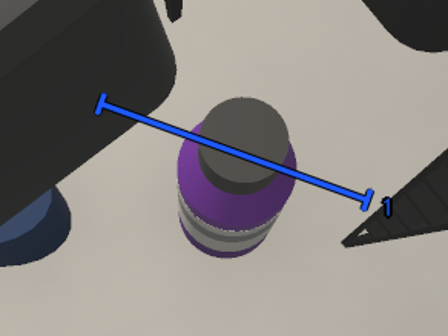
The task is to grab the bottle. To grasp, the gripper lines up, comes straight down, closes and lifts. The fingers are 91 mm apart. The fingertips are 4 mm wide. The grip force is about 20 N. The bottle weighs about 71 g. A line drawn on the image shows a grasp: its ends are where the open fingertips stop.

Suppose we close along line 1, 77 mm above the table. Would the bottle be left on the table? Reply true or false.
false
